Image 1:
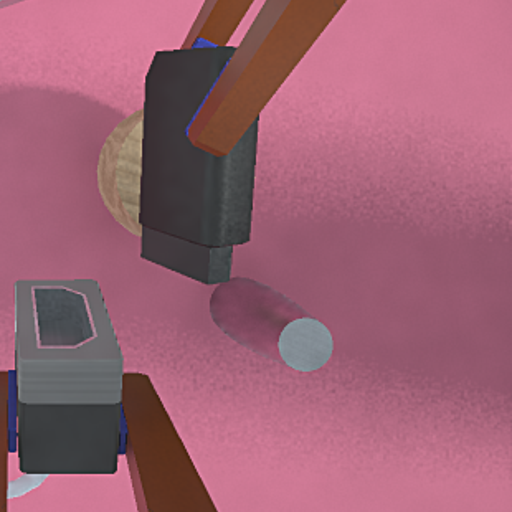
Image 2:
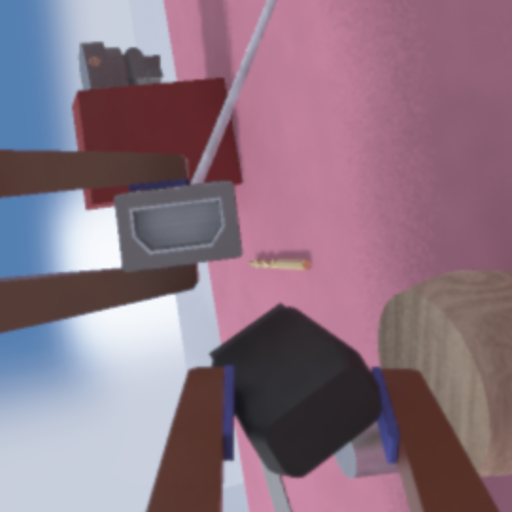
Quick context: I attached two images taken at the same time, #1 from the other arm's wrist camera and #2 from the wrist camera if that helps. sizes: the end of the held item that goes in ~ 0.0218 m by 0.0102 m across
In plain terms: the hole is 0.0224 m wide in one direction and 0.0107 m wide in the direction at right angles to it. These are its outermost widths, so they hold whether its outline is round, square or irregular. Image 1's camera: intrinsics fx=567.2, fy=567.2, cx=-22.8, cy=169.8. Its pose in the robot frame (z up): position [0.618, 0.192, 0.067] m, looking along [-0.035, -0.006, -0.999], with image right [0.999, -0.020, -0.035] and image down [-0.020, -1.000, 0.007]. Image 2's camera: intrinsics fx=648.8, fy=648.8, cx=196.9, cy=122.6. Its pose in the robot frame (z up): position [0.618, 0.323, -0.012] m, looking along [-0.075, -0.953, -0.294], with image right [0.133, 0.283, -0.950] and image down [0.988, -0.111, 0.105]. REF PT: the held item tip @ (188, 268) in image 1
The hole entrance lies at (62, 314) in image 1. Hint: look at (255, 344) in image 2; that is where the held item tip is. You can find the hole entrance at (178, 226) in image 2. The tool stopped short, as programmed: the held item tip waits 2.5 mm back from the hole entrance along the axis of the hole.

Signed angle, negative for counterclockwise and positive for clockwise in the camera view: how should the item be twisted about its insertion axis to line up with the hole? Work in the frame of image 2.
26°
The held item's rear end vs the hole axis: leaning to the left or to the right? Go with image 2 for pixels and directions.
Right
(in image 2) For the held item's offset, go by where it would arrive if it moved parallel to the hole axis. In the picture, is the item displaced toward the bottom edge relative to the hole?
Yes
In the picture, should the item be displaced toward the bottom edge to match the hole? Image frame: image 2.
No
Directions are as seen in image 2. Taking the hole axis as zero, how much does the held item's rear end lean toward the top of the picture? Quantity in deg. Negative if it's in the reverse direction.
0
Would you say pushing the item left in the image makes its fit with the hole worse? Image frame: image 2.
No
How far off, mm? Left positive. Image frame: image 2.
-19 mm
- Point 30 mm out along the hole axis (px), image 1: (64, 180)
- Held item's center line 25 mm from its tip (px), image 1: (194, 162)
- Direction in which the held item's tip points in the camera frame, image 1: [0.00, 0.99, 0.15]
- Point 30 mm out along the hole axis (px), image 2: (172, 238)
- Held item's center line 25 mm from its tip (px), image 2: (283, 376)
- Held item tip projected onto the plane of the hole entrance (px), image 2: (254, 341)
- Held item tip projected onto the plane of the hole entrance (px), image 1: (187, 277)
